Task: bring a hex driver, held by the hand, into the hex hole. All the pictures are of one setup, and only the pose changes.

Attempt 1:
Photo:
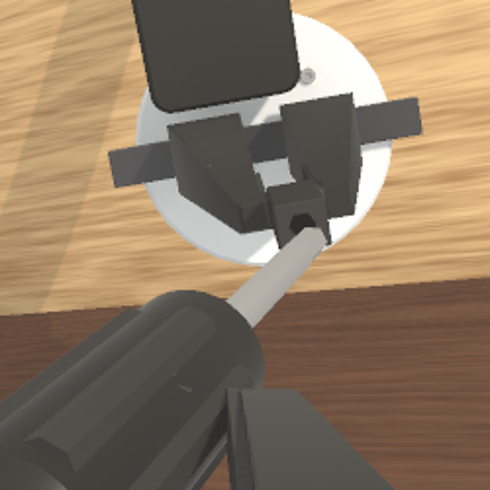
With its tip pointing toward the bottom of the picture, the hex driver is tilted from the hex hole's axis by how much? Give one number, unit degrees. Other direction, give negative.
-3.2

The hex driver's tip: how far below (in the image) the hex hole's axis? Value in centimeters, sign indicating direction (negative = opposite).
-0.20

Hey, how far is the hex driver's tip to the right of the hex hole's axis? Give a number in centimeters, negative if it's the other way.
-0.03

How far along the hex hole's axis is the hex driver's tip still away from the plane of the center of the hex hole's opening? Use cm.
Unclear from nearly end-on: roughly 2.00 to 4.00 cm. A look from the side would help.

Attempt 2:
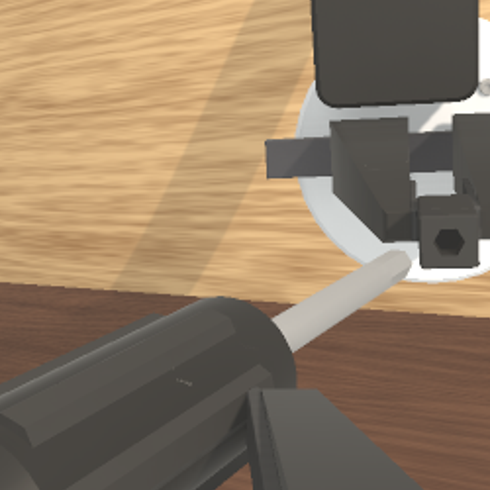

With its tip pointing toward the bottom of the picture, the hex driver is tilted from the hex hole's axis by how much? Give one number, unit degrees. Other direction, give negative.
-1.5

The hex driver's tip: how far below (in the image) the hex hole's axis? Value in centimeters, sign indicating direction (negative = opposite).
0.12

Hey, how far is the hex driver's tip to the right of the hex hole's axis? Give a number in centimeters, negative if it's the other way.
-0.82

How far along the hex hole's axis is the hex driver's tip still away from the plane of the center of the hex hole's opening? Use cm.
Unclear from nearly end-on: roughly 1.00 to 2.80 cm. A look from the side would help.

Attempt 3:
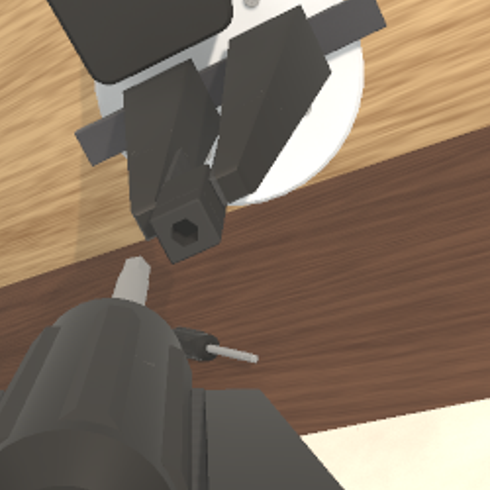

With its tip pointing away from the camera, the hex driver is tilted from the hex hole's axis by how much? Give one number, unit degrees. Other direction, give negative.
10.4

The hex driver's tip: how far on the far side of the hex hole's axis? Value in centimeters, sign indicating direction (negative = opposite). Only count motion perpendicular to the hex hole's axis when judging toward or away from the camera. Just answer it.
0.57

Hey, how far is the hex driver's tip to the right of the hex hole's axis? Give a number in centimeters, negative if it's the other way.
-0.58
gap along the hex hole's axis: 0.88 cm

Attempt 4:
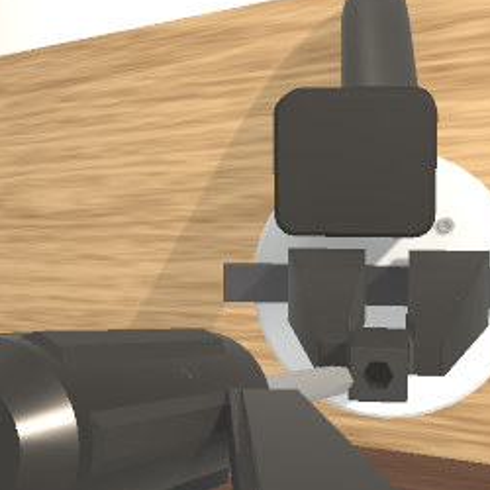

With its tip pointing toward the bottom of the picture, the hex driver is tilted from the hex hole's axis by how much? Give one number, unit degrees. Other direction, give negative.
7.4

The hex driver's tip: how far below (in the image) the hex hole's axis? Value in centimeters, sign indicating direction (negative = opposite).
-0.01

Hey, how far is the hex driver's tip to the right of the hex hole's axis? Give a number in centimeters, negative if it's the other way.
-0.60

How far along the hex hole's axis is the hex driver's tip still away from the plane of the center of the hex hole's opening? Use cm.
Unclear from nearly end-on: roughly 0.30 to 2.10 cm. A look from the side would help.

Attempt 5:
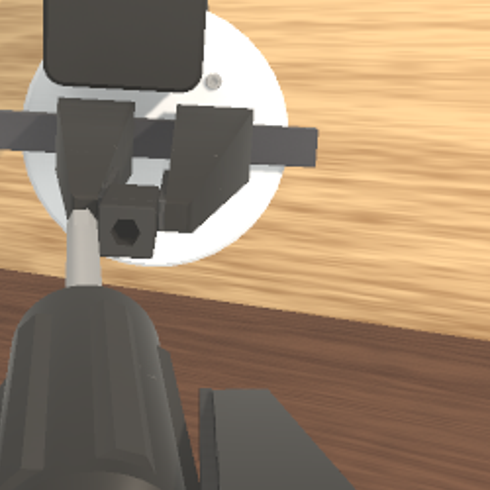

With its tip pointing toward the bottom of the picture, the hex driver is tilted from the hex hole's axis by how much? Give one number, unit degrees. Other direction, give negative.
-4.7

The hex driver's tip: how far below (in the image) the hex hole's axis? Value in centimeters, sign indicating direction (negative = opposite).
-0.31

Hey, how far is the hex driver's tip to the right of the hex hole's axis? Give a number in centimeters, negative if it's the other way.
-0.67

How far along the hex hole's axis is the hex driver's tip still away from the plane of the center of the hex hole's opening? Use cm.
Unclear from nearly end-on: roughly 0.30 to 2.20 cm. A look from the side would help.

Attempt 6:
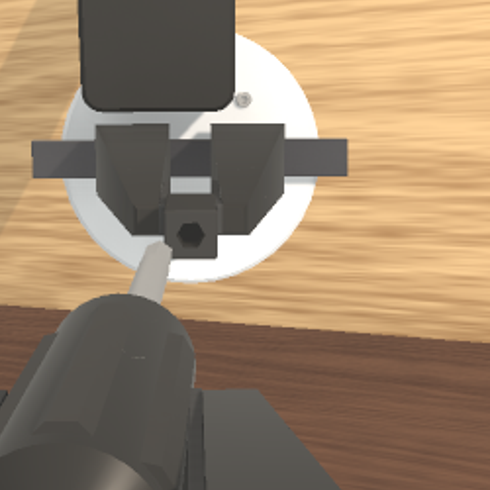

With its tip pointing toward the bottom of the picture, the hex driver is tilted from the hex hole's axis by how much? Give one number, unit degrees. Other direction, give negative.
-2.1

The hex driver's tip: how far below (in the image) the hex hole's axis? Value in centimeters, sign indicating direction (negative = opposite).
0.05

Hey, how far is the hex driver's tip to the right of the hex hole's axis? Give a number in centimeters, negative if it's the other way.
-0.53

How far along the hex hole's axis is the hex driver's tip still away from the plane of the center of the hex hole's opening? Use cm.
Unclear from nearly end-on: roughly 1.20 to 3.20 cm. A look from the side would help.
